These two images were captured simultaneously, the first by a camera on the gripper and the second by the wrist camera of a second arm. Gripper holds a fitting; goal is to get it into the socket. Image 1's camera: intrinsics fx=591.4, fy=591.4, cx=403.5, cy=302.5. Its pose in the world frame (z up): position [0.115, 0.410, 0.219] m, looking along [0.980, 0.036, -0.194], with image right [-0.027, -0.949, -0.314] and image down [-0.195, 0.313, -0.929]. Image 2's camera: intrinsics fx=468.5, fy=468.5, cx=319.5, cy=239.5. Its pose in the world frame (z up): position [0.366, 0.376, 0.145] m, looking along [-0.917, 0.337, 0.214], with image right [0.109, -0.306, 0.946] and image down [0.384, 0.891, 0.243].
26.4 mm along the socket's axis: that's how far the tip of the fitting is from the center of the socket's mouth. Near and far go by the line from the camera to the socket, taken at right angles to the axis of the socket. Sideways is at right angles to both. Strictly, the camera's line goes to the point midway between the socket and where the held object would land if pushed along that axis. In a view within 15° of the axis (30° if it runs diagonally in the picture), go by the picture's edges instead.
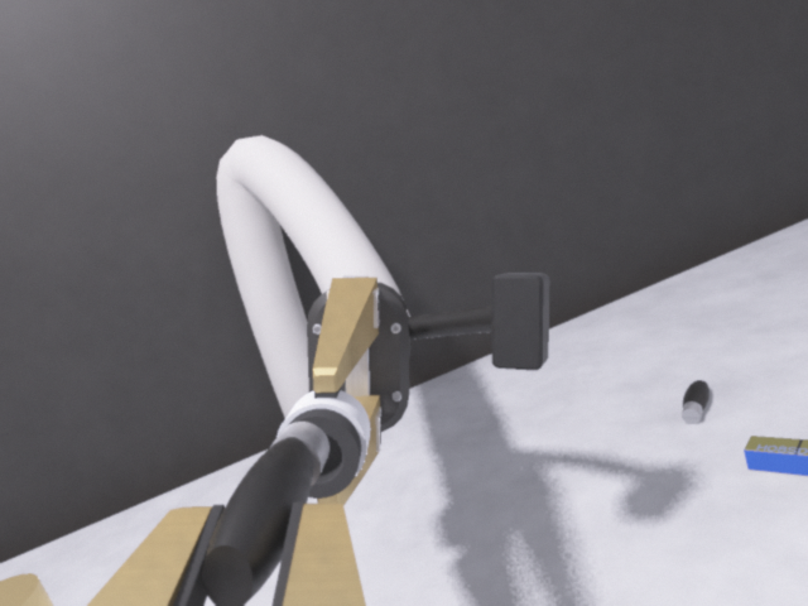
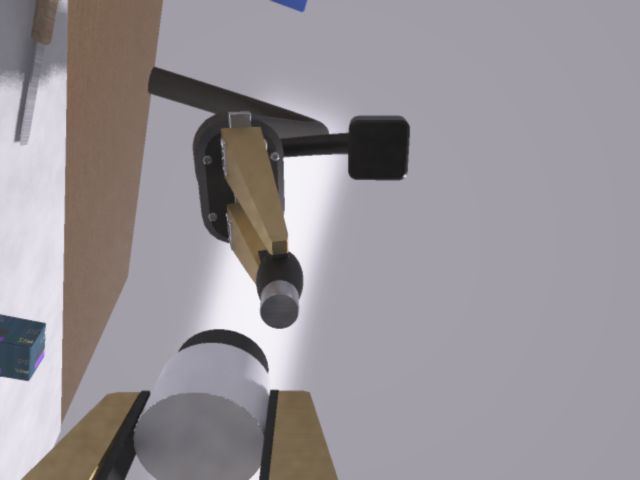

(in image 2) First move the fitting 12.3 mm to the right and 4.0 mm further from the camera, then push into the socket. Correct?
Not yet. That move goes the wrong way. Tilt the fitting's rear end 3° to the right and 4° nearer to the camera, pivoting on its tip. Move the fitting 12.3 mm to the left and 4.0 mm further from the camera. Then push it straight in.
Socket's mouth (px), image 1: (317, 458)
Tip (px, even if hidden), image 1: (303, 446)
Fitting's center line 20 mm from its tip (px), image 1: (280, 486)
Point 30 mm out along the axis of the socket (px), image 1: (297, 506)
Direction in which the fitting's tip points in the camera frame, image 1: [0.07, -0.17, 0.98]
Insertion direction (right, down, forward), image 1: [0.00, -0.11, 0.99]
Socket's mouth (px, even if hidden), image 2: (222, 369)
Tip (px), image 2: (279, 311)
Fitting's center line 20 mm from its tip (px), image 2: (279, 286)
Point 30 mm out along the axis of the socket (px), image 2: (239, 309)
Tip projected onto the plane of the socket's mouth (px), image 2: (273, 364)
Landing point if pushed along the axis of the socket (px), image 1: (320, 412)

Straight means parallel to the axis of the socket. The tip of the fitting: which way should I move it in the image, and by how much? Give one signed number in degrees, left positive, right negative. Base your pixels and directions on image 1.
2°

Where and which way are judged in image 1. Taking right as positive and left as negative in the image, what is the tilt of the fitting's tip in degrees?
2°
